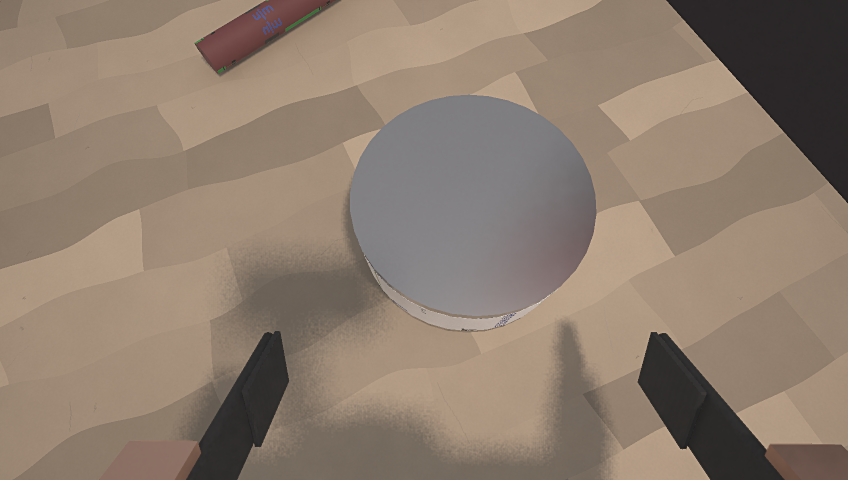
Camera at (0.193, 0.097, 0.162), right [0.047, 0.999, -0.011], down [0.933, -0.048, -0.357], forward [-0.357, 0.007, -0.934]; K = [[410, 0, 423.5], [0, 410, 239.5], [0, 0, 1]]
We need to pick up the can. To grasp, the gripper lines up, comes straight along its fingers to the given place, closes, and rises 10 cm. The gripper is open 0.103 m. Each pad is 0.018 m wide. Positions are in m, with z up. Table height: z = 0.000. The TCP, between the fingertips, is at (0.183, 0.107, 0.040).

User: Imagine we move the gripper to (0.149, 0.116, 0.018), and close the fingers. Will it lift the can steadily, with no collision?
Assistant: Yes.

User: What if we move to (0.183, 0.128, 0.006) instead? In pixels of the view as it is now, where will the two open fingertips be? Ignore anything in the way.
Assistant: (371, 362) and (653, 362)
